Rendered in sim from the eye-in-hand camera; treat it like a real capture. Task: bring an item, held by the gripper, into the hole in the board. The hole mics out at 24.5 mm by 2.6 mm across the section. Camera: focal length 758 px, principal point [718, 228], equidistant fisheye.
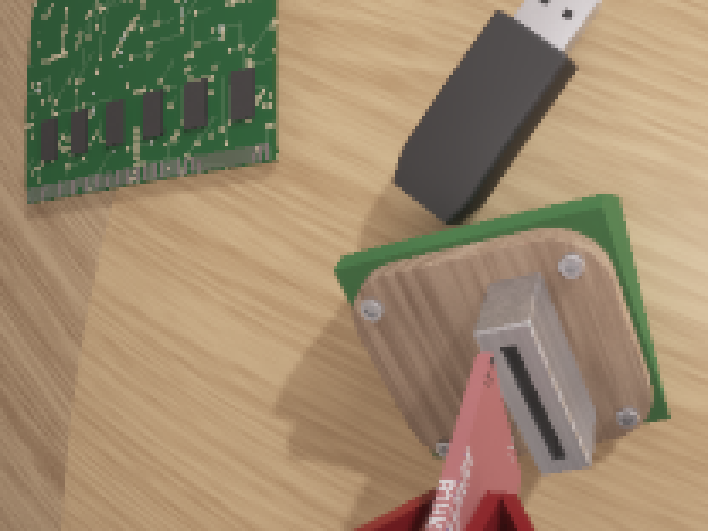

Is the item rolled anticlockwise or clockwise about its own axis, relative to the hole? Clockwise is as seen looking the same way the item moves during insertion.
clockwise
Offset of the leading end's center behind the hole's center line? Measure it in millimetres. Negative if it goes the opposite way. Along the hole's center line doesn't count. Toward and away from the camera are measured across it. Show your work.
Leading end at [500, 418], hole at [535, 406]
Gap along the axis ≈ 10.0 mm
Pushed straight in, it lands at [509, 373]
Its miss has a component of 27.1 px toward the viewer
Scale that way ≈ 4.82 px/mm
Offset = 27.1 / 4.82 = 5.6 mm
Answer: -5.6
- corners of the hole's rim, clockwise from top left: [500, 347], [516, 344], [567, 458], [553, 460]
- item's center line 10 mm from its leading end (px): [488, 469]
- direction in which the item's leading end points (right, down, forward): [-0.06, -0.49, 0.87]
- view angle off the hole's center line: 43 degrees
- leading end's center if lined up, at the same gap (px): [528, 451]
